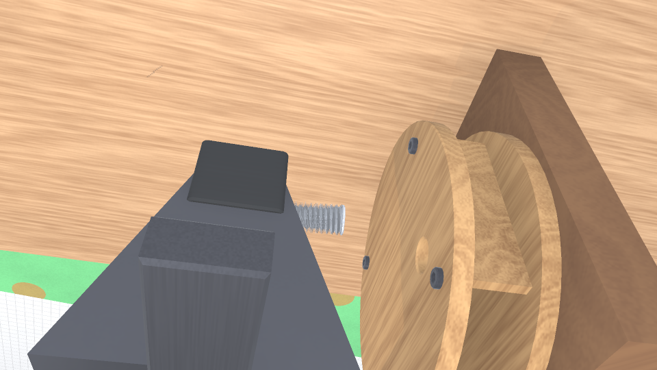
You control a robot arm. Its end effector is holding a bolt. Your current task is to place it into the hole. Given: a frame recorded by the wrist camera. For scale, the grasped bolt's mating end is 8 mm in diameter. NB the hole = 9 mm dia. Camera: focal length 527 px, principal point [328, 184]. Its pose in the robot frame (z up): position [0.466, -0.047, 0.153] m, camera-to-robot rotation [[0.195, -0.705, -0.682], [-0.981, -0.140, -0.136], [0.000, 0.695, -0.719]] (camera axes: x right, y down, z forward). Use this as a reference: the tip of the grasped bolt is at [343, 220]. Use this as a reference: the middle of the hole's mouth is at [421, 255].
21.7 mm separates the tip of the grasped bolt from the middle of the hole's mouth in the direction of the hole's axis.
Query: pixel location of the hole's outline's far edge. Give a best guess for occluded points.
[416, 254]
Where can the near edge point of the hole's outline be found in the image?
[427, 256]
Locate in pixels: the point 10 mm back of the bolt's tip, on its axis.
[304, 217]
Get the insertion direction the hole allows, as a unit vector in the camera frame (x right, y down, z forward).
[0.98, 0.14, 0.14]
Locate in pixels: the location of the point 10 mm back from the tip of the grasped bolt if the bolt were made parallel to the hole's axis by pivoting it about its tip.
[304, 214]
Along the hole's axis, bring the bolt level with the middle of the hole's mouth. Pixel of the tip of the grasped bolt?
[425, 231]
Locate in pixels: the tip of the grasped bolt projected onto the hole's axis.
[339, 244]
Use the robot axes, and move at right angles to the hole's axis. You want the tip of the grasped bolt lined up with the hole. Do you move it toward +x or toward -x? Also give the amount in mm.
-x, 5.0 mm
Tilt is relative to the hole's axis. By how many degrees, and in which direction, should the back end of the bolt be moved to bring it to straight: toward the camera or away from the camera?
5°, toward the camera
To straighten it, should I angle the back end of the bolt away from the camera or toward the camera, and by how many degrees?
Toward the camera, 5 degrees
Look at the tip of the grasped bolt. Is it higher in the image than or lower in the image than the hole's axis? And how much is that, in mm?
higher, 6.3 mm
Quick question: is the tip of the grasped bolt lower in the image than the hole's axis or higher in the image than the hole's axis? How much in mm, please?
higher, 6.3 mm
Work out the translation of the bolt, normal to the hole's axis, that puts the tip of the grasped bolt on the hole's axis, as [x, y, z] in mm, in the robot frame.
[-5.0, 0.0, 4.1]
